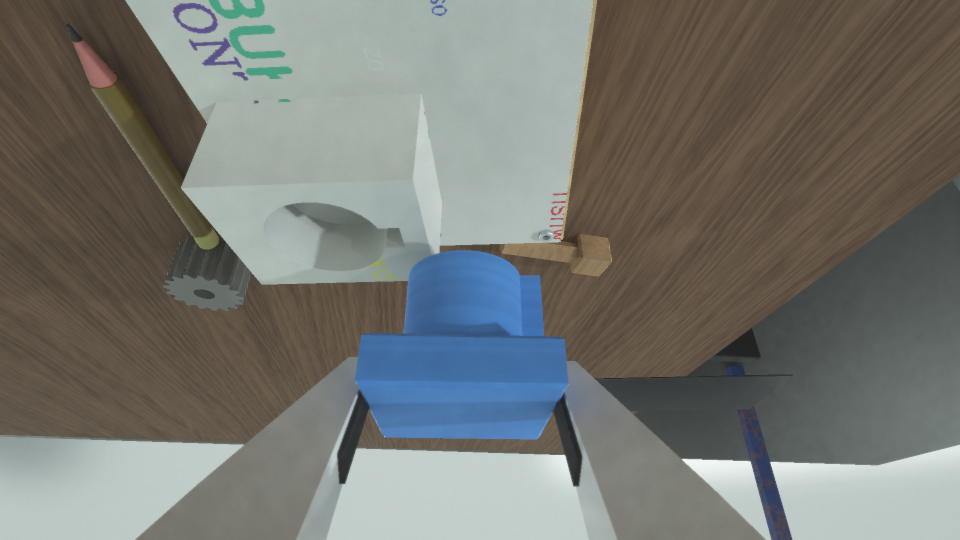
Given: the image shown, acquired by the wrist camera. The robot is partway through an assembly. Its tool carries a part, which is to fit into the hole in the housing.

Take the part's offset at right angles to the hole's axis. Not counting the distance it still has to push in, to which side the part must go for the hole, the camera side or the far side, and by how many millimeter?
To the camera side, 1.6 mm.
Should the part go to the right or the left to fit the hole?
It should go to the left.
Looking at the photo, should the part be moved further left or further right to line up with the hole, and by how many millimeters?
Further left, 38.1 mm
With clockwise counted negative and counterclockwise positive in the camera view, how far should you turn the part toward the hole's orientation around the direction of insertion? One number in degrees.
+5°
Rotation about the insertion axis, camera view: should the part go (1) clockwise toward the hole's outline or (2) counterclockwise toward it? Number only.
2
